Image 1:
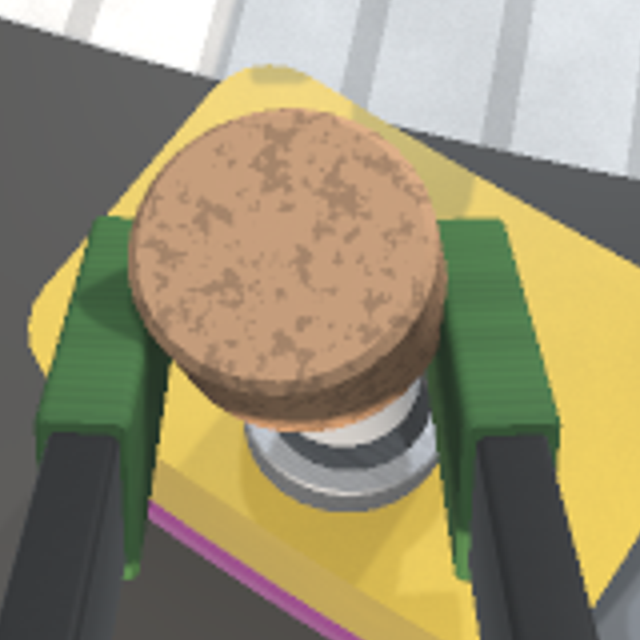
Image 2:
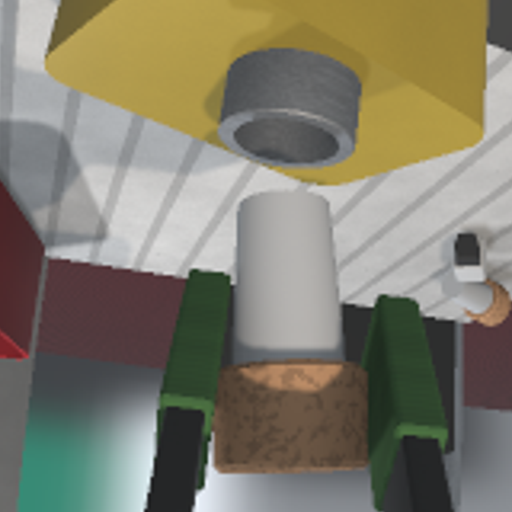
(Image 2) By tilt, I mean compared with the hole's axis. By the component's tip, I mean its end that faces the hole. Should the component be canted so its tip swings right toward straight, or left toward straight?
Right
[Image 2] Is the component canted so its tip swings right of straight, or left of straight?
Left
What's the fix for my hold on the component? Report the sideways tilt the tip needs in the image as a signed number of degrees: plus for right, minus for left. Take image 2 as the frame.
8°
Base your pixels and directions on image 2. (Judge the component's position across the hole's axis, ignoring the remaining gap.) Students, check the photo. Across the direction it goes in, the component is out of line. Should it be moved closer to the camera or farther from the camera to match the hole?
Farther
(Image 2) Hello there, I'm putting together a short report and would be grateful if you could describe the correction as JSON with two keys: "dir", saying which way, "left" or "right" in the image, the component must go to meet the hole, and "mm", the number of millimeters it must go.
{"dir": "left", "mm": 1.0}
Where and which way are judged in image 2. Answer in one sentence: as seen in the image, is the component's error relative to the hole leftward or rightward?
Its error is rightward.
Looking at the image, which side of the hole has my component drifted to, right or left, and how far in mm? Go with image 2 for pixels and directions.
Right, 1.0 mm
